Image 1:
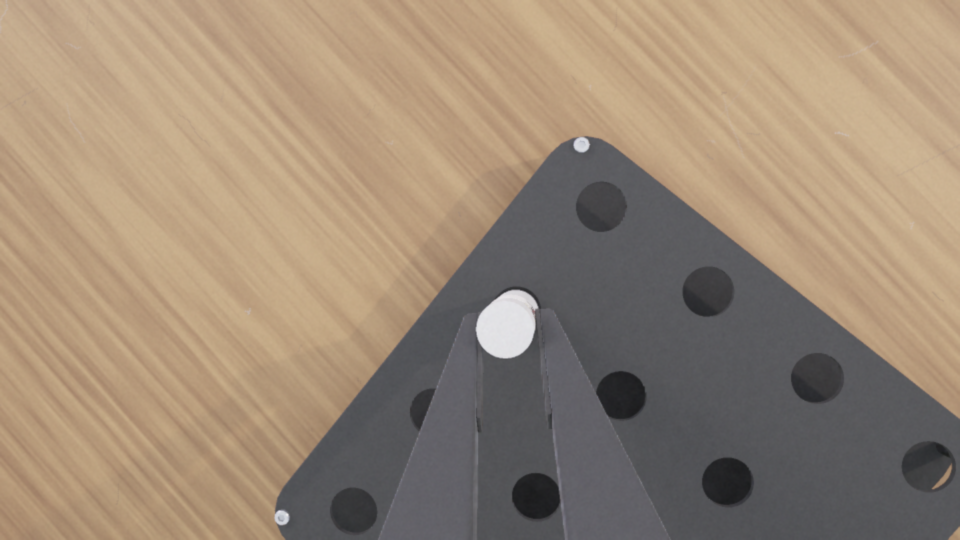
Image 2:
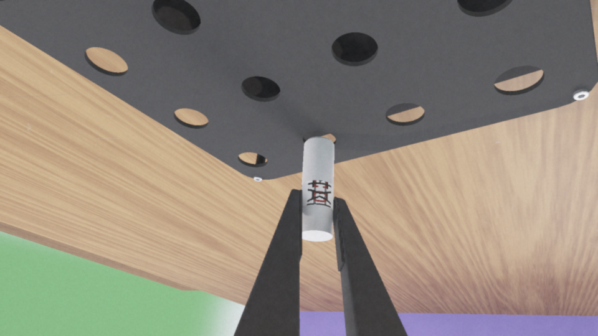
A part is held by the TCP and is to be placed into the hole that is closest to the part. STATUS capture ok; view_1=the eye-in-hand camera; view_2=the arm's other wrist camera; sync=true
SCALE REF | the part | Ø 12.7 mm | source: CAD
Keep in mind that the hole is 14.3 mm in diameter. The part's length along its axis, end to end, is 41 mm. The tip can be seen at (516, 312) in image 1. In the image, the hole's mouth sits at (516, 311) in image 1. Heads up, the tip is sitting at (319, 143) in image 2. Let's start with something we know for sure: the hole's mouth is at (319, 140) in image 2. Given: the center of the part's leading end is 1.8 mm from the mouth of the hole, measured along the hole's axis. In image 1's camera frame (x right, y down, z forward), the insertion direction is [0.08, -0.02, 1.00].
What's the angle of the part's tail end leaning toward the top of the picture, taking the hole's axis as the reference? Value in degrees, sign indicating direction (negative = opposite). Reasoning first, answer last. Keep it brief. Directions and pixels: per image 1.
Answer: Tip at (516, 312)
30 mm back along its center line: (508, 324)
If it were straight, that would be at (513, 323)
The difference has a component of 0.6 px toward the bottom of the picture
At about 4.19 px/mm, that's 0.6 / 4.19 = 0.1 mm
Its tail end leans asin(0.1 / 30) = 0° that way
Answer: 0
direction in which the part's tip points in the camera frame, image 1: [0.12, -0.03, 0.99]
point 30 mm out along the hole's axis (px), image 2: (313, 205)
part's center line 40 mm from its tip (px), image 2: (315, 234)
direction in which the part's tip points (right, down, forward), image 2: [0.06, -0.88, 0.47]
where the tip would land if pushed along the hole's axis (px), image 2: (319, 140)
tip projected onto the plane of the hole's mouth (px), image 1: (516, 311)
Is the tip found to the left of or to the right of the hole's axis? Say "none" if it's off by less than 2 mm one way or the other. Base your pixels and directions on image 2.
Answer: none
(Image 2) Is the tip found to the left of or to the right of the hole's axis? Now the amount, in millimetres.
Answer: right, 0.1 mm
